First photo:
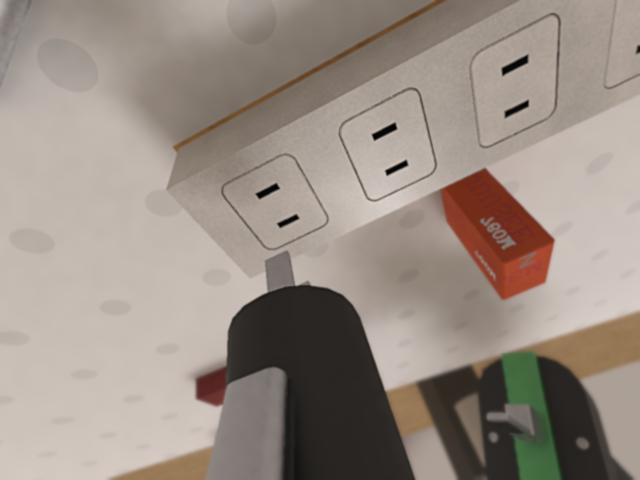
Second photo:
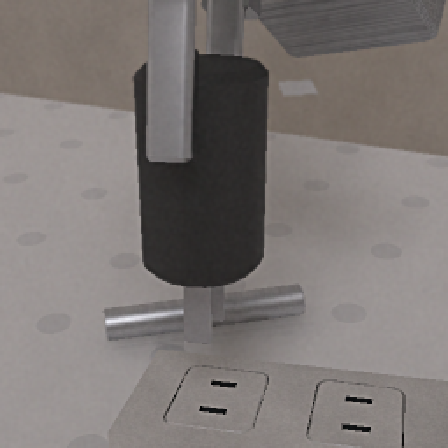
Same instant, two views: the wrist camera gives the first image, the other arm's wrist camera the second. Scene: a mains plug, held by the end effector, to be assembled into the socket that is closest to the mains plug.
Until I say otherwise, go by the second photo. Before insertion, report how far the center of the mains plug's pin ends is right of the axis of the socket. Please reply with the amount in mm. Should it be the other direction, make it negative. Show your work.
Tip at [205, 330], socket at [218, 396]
Gap along the axis ≈ 22.6 mm
Pushed straight in, it lands at [206, 406]
Its miss has a component of 12.0 px left
Scale that way ≈ 3.77 px/mm
Offset = 12.0 / 3.77 = 3.2 mm
Final answer: -3.2
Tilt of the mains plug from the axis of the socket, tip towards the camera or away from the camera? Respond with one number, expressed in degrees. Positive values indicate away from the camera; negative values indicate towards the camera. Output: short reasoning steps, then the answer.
If it were straight, the mains plug would be seen about 61° from end-on
It's seen about 62° from end-on
Its tail end leans 62 - 61 = 1° away from the camera, so its tip points towards the camera
Final answer: -1
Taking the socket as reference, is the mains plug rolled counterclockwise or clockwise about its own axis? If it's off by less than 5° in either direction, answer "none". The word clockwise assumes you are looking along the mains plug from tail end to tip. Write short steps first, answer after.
Across its tip, its midline runs from [192, 329] to [217, 332]
Matched to the socket, that would run from [192, 329] to [217, 331]
So it's rolled about 1° clockwise
Final answer: none
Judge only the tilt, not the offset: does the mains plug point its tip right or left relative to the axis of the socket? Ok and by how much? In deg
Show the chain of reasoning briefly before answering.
Tip at [205, 330]
50 mm back along its center line: [202, 127]
If it were straight, that would be at [200, 128]
The difference has a component of 1.9 px right
At about 4.6 px/mm, that's 1.9 / 4.6 = 0.4 mm
Its tail end leans asin(0.4 / 50) = 0° that way
Final answer: 0°
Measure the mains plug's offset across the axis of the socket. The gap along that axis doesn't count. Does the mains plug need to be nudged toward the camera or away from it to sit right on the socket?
Away from it
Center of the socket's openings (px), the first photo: [278, 206]
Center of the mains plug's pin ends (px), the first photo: [288, 271]
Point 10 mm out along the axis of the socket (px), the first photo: [281, 226]
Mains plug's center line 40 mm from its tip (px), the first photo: [314, 432]
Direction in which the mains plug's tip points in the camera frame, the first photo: [-0.18, -0.62, 0.76]
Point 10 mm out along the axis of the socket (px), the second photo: [218, 364]
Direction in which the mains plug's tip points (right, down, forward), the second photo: [0.00, 0.89, 0.45]
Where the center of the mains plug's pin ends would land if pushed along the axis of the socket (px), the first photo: [280, 220]
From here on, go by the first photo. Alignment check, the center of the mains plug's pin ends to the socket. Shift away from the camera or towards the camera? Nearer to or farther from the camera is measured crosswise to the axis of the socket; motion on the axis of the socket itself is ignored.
Towards
